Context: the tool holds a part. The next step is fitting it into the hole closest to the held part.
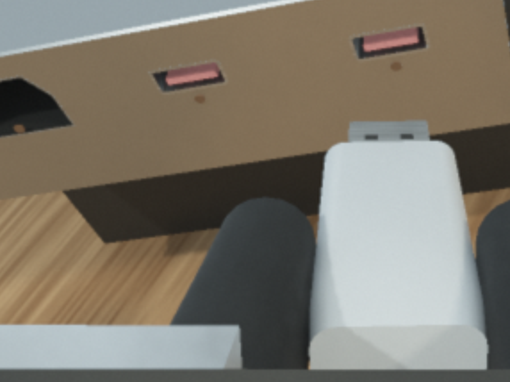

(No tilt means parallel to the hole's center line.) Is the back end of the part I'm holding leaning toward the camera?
Yes.
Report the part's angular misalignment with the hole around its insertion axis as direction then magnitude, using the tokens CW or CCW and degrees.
CW 12
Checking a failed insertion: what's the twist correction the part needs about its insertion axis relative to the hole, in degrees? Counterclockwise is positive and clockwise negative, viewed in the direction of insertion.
12°
